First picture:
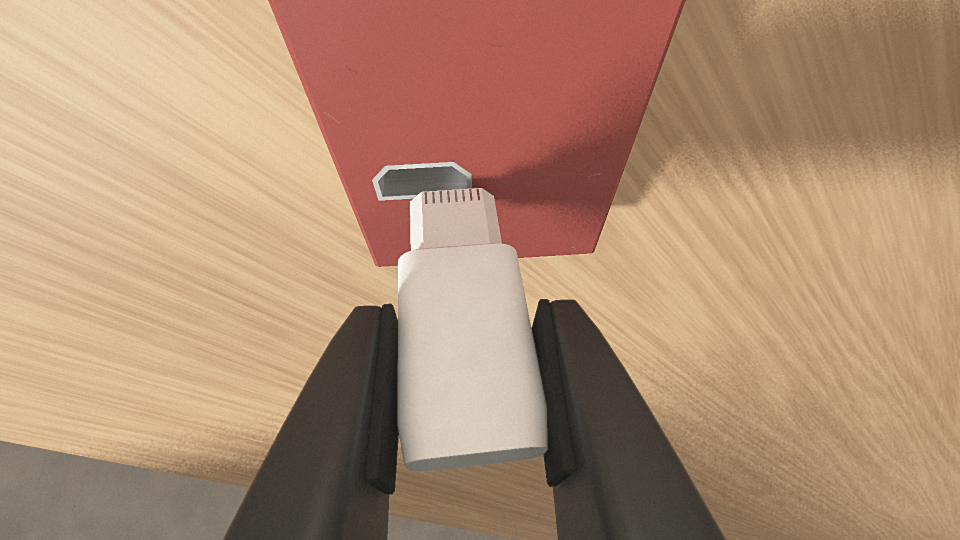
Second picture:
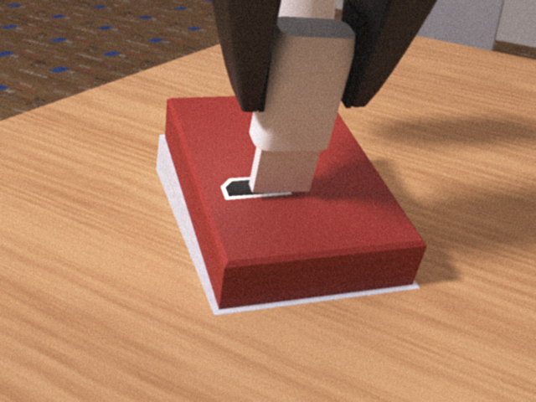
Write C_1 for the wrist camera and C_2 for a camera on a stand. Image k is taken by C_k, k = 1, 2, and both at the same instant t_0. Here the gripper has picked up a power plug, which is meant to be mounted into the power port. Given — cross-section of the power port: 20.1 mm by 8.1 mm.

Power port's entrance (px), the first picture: (422, 181)
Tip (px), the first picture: (452, 200)
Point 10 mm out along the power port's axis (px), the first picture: (422, 214)
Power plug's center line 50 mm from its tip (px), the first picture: (473, 423)
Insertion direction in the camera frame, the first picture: [-0.07, -0.83, 0.56]
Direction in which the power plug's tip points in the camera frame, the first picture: [-0.11, -0.83, 0.55]
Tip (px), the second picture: (278, 185)
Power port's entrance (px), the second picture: (255, 186)
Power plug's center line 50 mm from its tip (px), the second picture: (311, 45)
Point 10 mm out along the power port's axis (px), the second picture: (258, 162)
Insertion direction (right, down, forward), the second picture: [-0.13, 0.78, 0.62]
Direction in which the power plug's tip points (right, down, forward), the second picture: [-0.18, 0.77, 0.61]
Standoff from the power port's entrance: 2.9 mm
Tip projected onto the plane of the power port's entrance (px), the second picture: (276, 192)
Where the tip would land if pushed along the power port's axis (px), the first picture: (451, 191)
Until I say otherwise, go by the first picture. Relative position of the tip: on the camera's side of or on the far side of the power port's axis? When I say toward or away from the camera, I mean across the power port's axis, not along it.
Far side
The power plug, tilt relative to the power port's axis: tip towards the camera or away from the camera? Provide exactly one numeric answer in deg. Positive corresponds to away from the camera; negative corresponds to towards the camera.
0
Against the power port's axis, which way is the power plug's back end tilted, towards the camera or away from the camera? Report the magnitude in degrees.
0 deg
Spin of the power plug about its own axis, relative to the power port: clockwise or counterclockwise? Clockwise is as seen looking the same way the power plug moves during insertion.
Clockwise
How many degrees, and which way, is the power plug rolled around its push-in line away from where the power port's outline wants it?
2° clockwise.
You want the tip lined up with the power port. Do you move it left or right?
Left
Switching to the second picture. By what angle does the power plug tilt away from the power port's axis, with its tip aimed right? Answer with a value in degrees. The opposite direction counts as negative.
-2
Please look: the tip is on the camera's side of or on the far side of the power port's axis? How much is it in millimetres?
Camera's side, 0.9 mm
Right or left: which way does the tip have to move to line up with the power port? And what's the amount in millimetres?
Left, 7.3 mm
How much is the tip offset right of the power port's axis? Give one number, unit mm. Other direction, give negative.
7.3
